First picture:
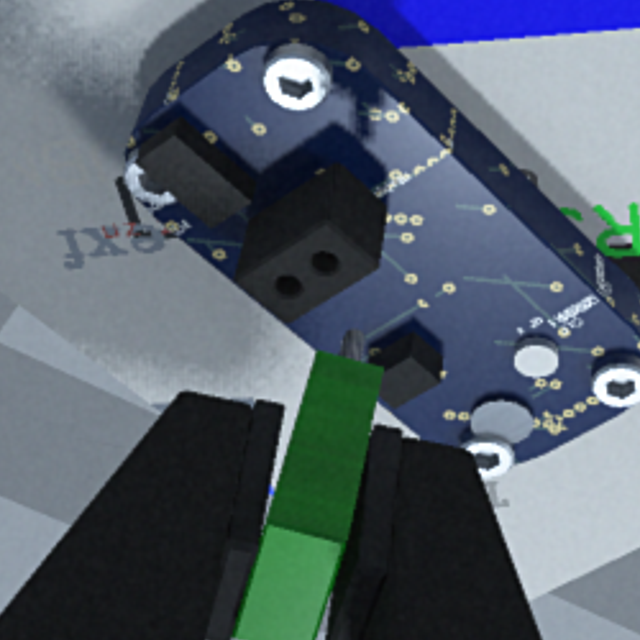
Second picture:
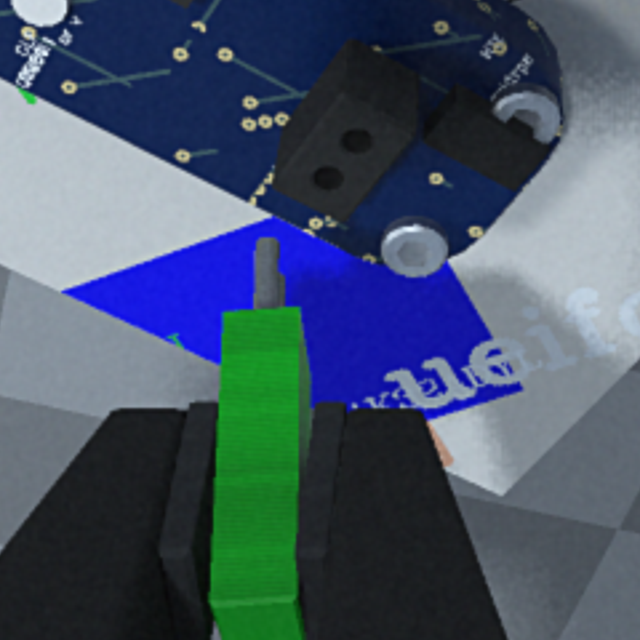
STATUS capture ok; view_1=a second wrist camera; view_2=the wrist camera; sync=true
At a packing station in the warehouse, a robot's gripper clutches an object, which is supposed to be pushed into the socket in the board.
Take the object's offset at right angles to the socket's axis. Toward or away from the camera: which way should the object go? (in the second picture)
Toward the camera
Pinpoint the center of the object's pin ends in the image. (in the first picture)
(347, 360)
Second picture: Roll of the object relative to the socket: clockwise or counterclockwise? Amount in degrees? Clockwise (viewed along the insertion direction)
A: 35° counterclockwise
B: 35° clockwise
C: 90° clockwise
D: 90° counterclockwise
A
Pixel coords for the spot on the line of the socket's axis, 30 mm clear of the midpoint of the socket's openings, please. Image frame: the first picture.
(254, 516)
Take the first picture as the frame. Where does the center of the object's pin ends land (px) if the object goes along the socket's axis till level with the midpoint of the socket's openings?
(361, 275)
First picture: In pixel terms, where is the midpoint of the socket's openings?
(305, 275)
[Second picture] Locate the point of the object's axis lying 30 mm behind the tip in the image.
(262, 594)
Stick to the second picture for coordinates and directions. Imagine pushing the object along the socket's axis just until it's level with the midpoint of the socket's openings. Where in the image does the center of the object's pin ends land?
(285, 177)
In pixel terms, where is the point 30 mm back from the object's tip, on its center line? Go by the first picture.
(294, 564)
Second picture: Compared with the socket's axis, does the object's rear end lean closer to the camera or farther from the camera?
Farther
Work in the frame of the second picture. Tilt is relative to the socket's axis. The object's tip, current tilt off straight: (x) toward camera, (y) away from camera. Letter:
x
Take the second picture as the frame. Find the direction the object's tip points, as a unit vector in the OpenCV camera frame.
[-0.08, -0.74, 0.66]
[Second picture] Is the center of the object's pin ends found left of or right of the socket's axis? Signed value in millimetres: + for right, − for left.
-4.9
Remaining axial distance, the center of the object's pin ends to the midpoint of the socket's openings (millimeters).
11.8 mm
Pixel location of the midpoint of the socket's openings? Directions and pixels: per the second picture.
(342, 162)
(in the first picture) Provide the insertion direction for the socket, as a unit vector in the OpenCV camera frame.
[0.02, -0.58, 0.81]
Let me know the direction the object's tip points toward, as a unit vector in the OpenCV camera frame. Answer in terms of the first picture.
[0.01, -0.36, 0.93]
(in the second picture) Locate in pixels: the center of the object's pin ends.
(270, 261)
